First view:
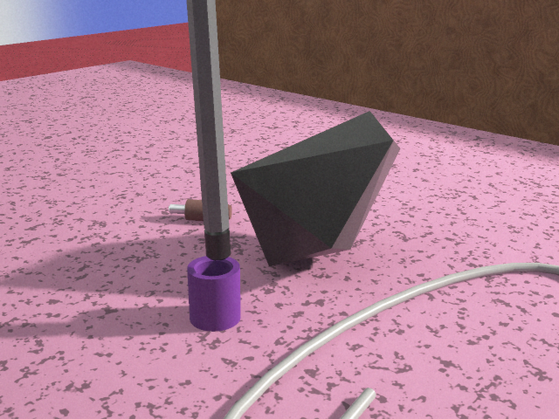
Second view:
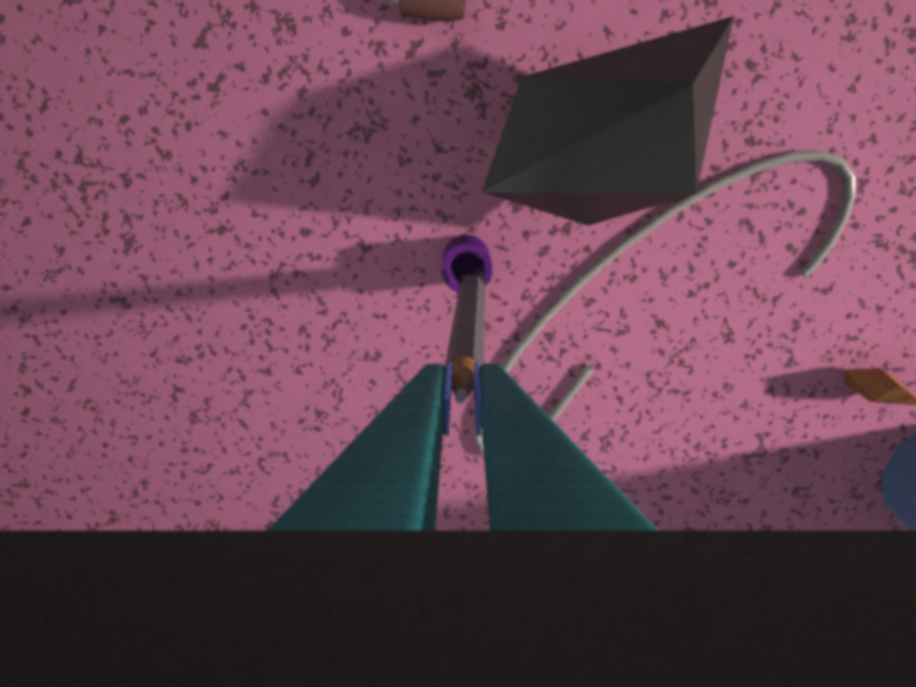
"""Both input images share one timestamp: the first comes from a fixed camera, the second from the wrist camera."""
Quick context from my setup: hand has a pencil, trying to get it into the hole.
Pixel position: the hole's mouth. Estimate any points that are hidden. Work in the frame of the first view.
x=213, y=266

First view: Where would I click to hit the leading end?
x=218, y=256

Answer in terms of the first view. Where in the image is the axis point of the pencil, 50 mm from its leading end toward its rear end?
x=210, y=142

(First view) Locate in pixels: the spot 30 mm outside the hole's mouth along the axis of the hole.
x=211, y=202

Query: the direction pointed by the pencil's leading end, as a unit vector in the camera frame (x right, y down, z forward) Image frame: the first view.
[0.03, 0.93, 0.37]

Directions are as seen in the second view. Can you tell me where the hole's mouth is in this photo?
x=466, y=269

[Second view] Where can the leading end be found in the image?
x=472, y=279

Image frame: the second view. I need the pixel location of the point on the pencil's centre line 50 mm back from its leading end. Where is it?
x=469, y=310

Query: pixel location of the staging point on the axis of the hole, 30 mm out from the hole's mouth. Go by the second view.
x=467, y=285

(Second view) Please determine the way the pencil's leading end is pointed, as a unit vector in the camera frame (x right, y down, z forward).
[0.04, -0.30, 0.95]

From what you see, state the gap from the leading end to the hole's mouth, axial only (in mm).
7 mm

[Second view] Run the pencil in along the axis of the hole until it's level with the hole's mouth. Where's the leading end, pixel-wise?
x=472, y=276

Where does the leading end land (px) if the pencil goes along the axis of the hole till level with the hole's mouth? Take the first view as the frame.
x=219, y=270

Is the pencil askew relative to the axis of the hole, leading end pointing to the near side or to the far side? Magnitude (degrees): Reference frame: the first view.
near side, 1°

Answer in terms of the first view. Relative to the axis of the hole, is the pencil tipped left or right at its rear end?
left

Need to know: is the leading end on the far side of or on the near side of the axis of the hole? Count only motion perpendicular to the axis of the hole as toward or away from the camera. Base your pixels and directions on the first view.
near side

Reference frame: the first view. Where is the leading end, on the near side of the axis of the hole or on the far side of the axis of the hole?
near side
